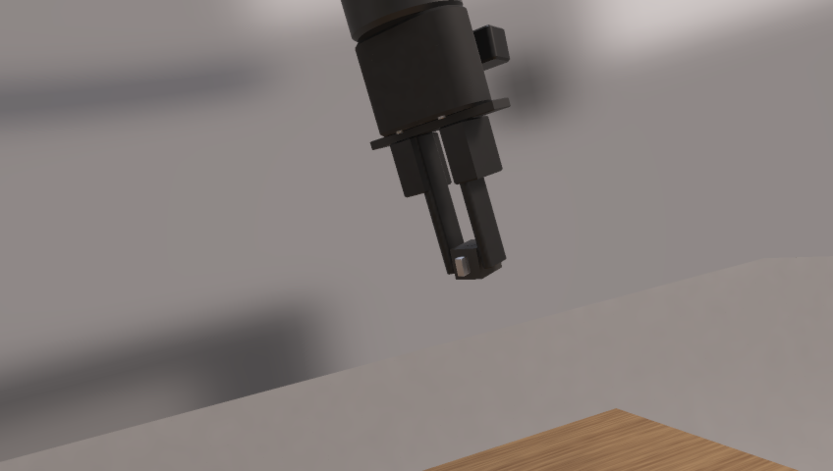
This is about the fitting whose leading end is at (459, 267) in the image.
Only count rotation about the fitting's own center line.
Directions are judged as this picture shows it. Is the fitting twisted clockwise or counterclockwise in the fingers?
Clockwise

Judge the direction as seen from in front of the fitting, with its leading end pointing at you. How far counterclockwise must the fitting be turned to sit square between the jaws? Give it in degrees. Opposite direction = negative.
6

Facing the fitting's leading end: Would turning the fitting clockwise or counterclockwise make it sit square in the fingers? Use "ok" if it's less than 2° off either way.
Counterclockwise
